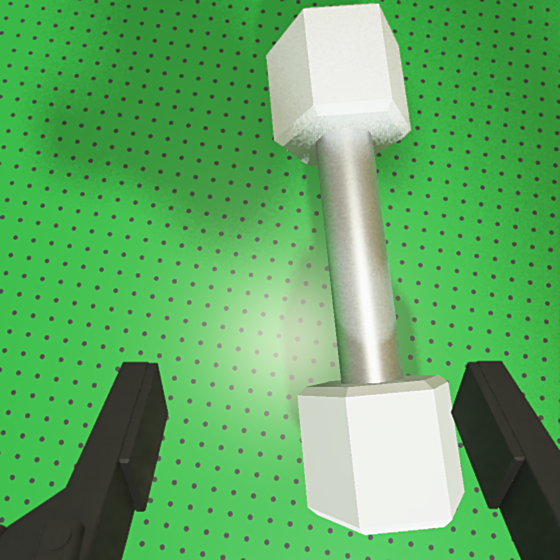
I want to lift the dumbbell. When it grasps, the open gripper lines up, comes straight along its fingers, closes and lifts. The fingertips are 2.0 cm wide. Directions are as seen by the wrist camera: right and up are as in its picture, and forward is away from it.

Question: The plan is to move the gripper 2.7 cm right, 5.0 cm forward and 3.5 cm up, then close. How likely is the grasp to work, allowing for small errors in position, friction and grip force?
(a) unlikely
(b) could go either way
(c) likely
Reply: b
